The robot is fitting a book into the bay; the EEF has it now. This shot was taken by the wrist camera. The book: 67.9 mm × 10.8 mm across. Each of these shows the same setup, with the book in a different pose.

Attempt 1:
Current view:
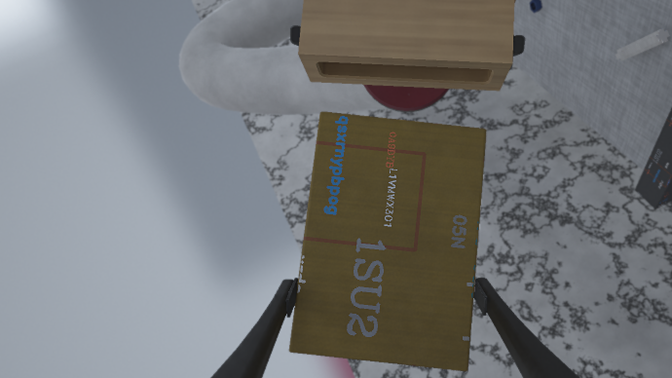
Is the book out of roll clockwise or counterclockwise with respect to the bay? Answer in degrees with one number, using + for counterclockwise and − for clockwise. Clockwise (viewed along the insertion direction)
-3.3

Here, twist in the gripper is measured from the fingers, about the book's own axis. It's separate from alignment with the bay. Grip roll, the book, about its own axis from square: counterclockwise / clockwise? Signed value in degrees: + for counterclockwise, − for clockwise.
+1.1

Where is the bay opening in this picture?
(404, 73)

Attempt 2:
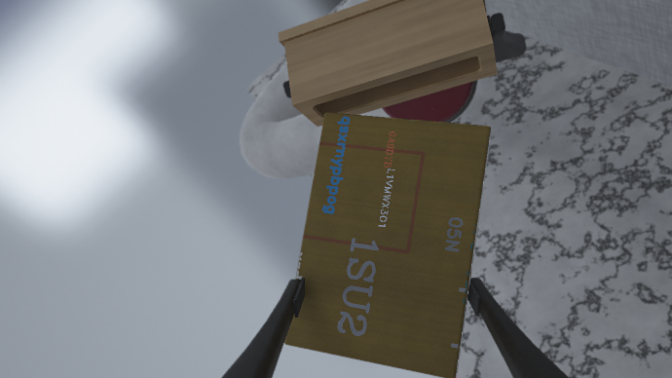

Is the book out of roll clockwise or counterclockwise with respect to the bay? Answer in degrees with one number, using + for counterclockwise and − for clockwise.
-4.5

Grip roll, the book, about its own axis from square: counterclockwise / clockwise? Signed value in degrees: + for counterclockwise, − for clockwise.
+14.4

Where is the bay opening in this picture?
(395, 89)

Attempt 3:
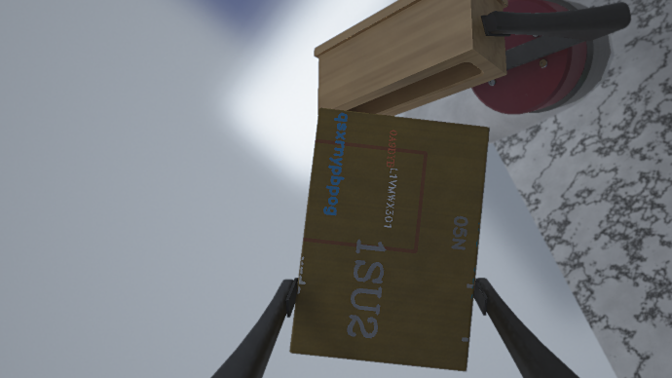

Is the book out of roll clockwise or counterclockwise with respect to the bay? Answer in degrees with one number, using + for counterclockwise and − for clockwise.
-43.4

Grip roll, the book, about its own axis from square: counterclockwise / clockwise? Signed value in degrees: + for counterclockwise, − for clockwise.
+0.4

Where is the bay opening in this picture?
(403, 96)

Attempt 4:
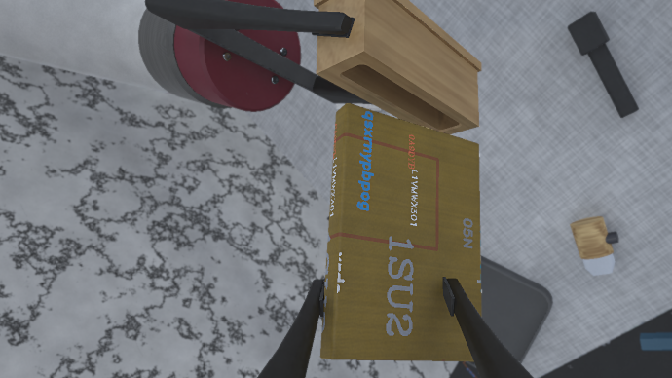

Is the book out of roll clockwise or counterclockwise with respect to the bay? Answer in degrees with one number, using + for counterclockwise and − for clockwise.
+19.1

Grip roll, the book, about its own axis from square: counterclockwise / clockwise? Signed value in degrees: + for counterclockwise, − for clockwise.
-29.5

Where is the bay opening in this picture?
(407, 103)

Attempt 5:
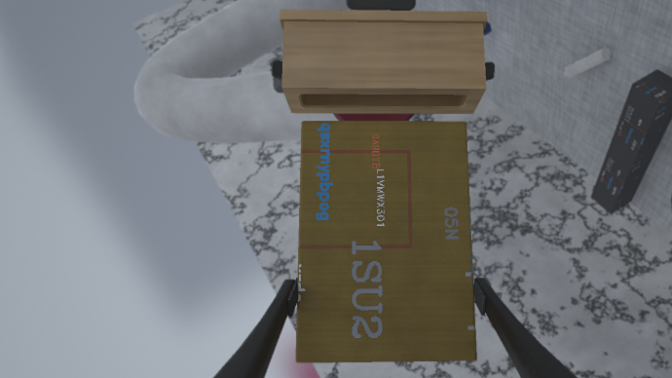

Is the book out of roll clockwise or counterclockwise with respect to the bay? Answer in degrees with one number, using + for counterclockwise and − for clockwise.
0.0

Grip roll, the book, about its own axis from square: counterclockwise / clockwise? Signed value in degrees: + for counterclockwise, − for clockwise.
0.0

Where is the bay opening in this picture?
(383, 101)

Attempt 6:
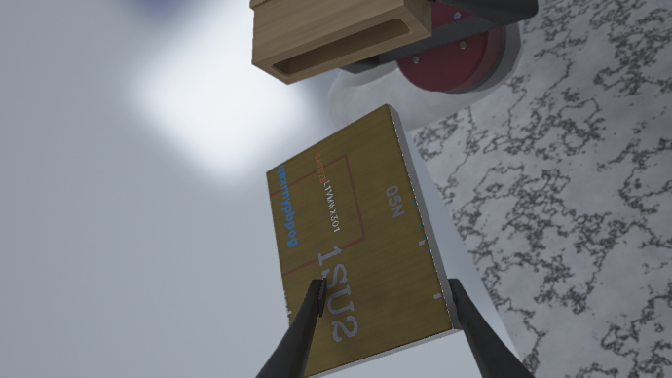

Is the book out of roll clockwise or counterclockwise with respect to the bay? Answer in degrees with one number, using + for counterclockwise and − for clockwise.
-2.6

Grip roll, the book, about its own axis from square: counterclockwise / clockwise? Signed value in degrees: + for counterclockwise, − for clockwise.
+32.2

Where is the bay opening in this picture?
(337, 50)

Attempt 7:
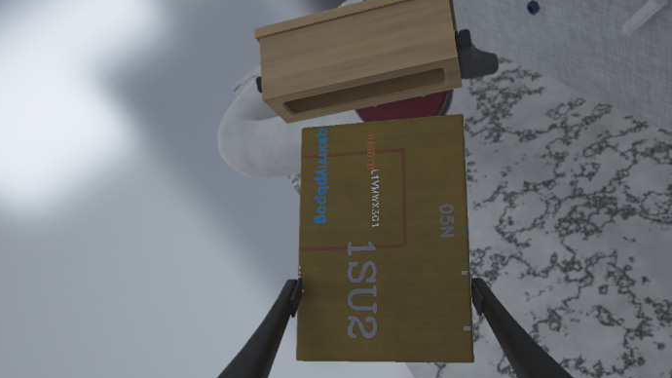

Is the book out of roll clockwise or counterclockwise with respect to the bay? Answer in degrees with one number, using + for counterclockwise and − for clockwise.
-2.0

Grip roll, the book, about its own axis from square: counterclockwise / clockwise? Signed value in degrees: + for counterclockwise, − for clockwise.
+13.1

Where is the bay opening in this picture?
(363, 93)

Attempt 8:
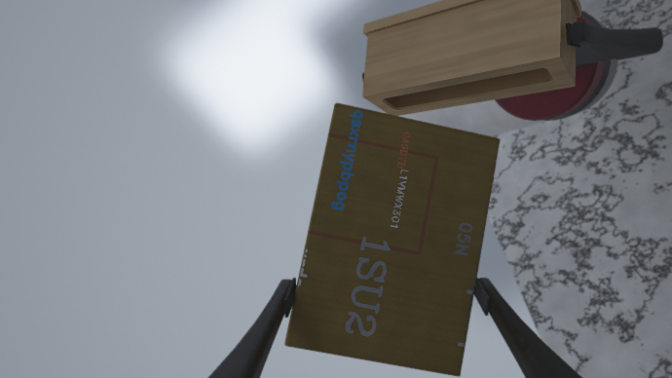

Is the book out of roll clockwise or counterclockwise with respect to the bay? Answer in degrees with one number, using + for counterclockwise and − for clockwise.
-38.9

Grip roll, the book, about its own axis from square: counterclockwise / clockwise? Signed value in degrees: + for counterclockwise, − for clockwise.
-3.9

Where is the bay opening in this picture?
(461, 91)
